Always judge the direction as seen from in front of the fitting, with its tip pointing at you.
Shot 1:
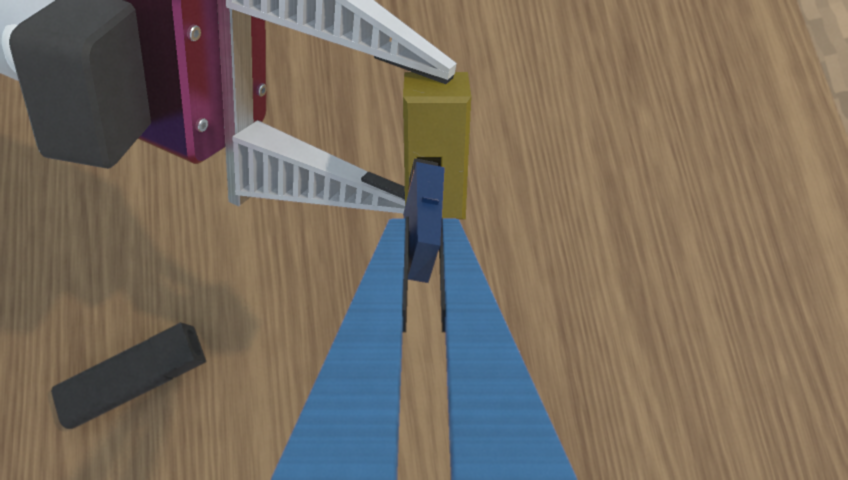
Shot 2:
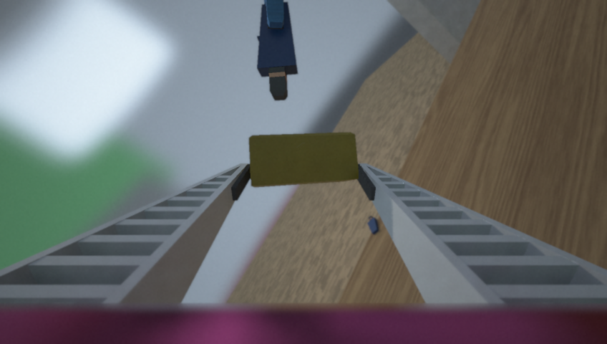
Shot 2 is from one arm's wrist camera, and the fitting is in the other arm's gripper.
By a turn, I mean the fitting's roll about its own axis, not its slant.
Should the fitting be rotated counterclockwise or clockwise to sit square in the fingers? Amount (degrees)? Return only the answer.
13° clockwise
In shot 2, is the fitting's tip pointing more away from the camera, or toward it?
toward
